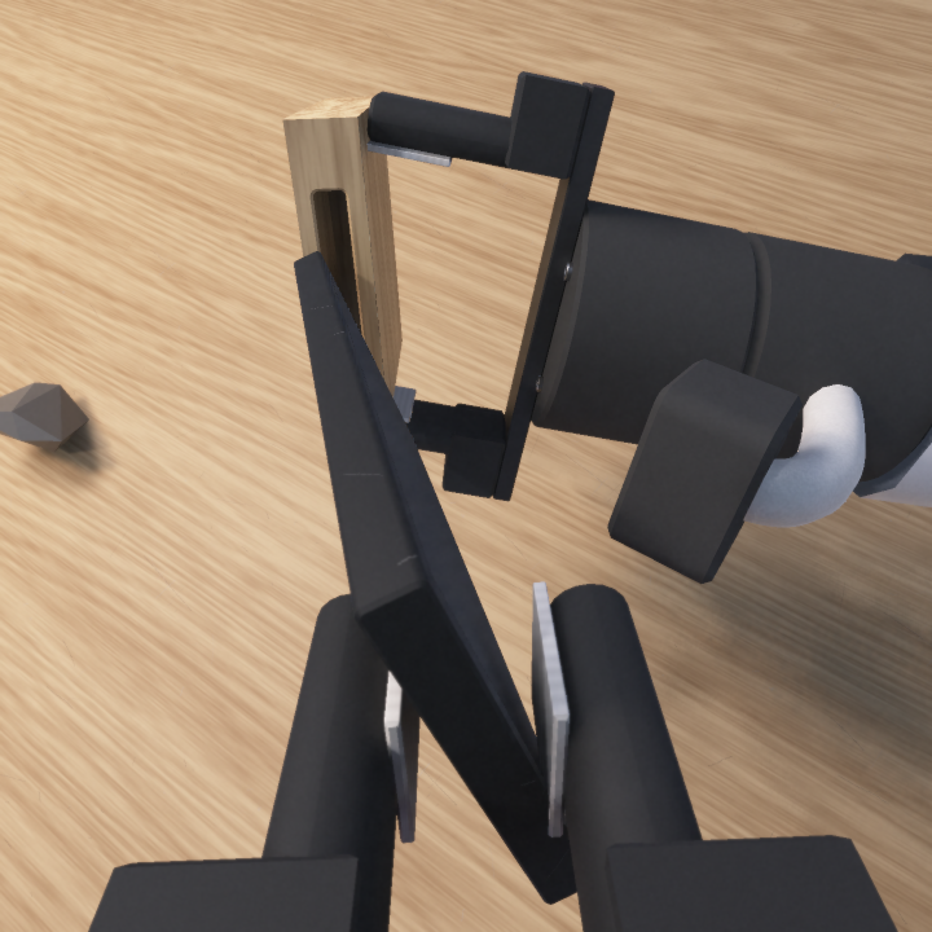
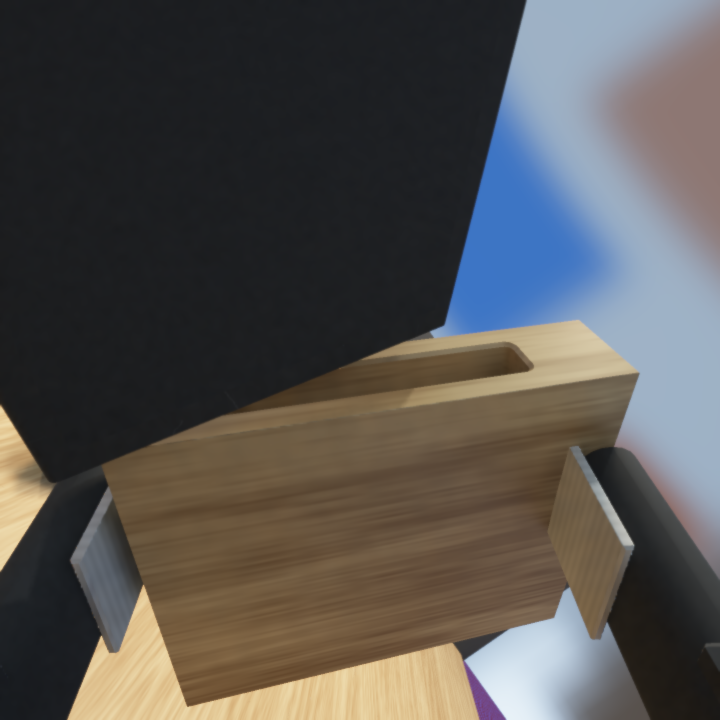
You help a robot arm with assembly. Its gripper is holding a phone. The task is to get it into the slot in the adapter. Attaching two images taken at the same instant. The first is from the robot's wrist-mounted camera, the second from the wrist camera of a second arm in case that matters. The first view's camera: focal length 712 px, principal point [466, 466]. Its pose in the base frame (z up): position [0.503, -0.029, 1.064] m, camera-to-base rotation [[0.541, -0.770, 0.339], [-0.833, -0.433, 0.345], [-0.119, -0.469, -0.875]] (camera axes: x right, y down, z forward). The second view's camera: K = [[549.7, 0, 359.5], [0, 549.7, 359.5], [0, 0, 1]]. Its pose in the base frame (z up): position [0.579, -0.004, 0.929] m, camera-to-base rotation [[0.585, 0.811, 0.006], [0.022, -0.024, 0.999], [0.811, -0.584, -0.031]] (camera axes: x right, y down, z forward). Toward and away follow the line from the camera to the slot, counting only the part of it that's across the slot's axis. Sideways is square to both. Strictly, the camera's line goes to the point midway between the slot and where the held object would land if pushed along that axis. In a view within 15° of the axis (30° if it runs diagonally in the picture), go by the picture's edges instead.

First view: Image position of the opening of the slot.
[343, 311]
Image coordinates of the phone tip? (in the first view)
[358, 358]
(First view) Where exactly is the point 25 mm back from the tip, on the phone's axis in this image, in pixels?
[370, 395]
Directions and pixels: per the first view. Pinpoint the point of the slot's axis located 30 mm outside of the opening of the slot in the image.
[326, 354]
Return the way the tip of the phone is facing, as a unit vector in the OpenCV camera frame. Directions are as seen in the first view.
[-0.25, -0.48, 0.84]
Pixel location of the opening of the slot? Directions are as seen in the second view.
[345, 379]
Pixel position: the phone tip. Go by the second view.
[269, 376]
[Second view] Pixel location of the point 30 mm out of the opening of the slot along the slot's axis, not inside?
[342, 184]
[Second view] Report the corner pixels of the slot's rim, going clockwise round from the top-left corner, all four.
[144, 390], [510, 342], [533, 368], [139, 424]
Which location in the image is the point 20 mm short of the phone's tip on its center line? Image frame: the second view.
[261, 261]
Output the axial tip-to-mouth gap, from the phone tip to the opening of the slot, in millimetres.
4.5
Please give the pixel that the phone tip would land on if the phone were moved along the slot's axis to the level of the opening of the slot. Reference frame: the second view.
[271, 401]
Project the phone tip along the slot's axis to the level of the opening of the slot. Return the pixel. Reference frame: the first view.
[359, 352]
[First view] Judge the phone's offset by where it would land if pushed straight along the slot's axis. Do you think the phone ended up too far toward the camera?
No
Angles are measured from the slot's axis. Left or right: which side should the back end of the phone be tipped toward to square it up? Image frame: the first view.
Left
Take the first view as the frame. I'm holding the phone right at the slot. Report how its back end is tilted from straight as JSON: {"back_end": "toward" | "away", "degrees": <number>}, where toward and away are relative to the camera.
{"back_end": "toward", "degrees": 6}
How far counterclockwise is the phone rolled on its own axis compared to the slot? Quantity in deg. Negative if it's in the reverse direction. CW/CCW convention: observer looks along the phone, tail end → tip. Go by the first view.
19
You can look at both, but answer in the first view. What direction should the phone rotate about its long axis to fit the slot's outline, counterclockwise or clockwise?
Clockwise
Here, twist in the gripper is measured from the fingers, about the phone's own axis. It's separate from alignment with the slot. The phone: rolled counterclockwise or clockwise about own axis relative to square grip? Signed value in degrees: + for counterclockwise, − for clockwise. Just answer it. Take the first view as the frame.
19
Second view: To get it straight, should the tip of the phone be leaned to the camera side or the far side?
Lean it 13° to the camera side.
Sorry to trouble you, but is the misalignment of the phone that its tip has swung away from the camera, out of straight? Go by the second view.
Yes
